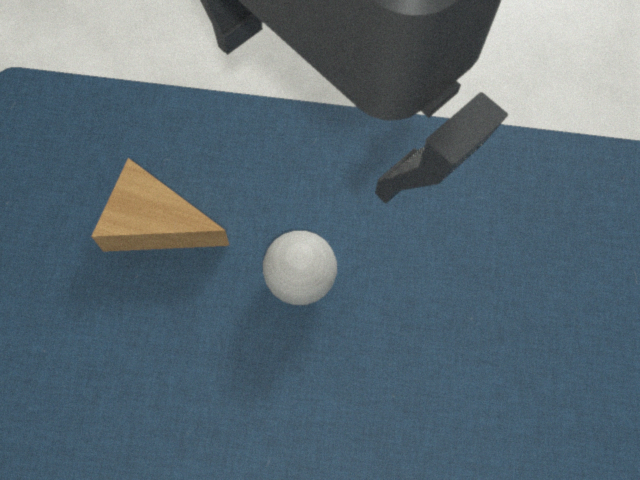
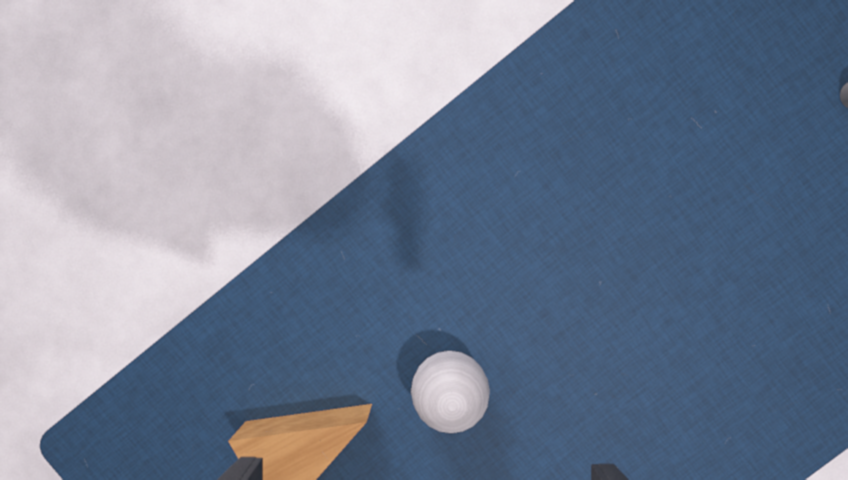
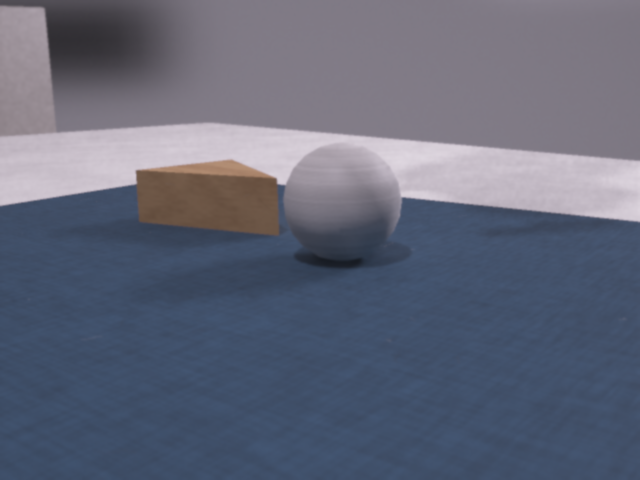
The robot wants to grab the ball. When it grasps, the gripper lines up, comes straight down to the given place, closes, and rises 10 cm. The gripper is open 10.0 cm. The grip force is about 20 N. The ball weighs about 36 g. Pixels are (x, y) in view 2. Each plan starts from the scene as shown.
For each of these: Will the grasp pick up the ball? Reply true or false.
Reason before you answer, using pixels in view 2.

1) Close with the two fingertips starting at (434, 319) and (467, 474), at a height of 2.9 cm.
Way in: clear.
The fingers overlap it by 2.0 cm from their tips.
Width at the pads: 4.6 cm
Once gripped, the pads press on it about 10° from head-on.
Weight: about 36 g
Center of mass: (450, 391), 0.1 cm horizontally from the middle of where it's gripped
The pads can hold that.
Answer: true

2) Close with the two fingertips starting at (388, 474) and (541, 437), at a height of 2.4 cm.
Way in: clear.
Between the pads: nothing. They close 0.7 cm to the side of it.
Answer: false

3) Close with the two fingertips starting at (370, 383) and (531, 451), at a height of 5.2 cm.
Way in: clear.
Between the pads: nothing. They close 0.4 cm short of it.
Answer: false

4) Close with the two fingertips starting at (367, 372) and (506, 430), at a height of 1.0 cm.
Way in: clear.
The fingers overlap it by 3.9 cm from their tips.
Width at the pads: 4.6 cm
Once gripped, the pads press on it about 10° from head-on.
Weight: about 36 g
Center of mass: (450, 391), 1.5 cm horizontally from the middle of where it's gripped
The pads can hold that.
Answer: true

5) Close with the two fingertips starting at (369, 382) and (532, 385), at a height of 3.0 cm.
Way in: clear.
The fingers overlap it by 1.9 cm from their tips.
Width at the pads: 4.6 cm
Once gripped, the pads press on it about 10° from head-on.
Weight: about 36 g
Center of mass: (450, 391), 0.6 cm horizontally from the middle of where it's gripped
The pads can hold that.
Answer: true

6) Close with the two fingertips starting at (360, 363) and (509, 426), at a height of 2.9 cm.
Way in: clear.
The fingers overlap it by 1.9 cm from their tips.
Width at the pads: 4.6 cm
Once gripped, the pads press on it about 10° from head-on.
Weight: about 36 g
Center of mass: (450, 391), 0.4 cm horizontally from the middle of where it's gripped
The pads can hold that.
Answer: true

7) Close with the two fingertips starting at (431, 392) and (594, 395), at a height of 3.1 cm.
Way in: a finger hits the ball at (430, 404).
Answer: false

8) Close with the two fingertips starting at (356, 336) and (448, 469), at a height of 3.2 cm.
Way in: clear.
The fingers overlap it by 1.1 cm from their tips.
They only catch its edge, so the first finger pushes it aside.
Answer: false
